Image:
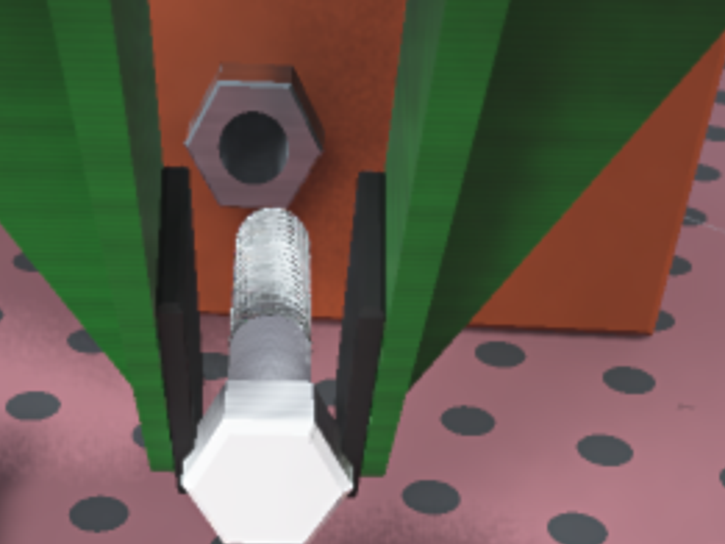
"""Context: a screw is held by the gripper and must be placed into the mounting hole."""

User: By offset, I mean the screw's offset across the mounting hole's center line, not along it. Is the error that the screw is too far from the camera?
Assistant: Yes
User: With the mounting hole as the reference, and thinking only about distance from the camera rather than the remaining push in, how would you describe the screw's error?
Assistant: Further from the camera than the target
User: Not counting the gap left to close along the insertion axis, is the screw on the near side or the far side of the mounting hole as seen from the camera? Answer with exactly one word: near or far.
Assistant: far
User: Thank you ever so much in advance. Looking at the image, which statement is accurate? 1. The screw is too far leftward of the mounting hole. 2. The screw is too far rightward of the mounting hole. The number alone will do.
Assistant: 2
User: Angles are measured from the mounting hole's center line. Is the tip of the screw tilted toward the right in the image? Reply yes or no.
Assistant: no
